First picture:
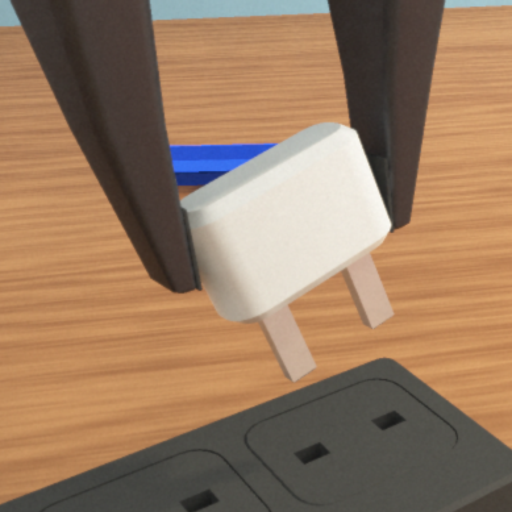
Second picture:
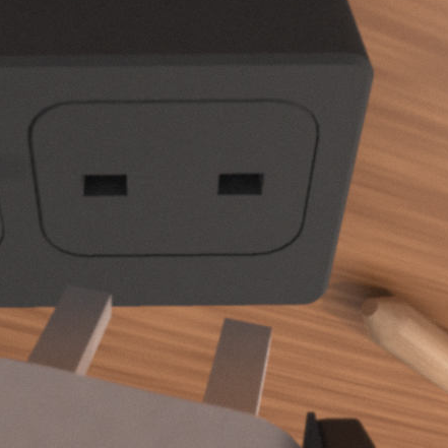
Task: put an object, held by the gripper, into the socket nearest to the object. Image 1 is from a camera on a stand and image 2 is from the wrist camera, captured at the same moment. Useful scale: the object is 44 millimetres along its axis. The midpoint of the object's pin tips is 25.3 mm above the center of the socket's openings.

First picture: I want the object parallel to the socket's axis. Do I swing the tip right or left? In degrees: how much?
20° left
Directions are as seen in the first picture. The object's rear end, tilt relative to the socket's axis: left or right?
left
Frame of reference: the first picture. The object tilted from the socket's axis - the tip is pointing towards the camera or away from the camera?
towards
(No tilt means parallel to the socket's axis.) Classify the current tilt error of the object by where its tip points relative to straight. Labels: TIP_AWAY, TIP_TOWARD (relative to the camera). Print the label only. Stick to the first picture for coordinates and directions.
TIP_TOWARD
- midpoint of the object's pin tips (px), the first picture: [341, 347]
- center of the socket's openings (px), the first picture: [351, 436]
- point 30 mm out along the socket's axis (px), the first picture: [348, 329]
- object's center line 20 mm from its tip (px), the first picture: [307, 270]
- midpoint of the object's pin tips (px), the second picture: [167, 314]
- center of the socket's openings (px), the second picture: [172, 184]
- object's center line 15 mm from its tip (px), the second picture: [137, 398]
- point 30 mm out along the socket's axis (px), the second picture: [179, 349]
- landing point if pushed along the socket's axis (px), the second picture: [163, 180]
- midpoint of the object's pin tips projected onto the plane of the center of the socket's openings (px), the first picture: [343, 436]
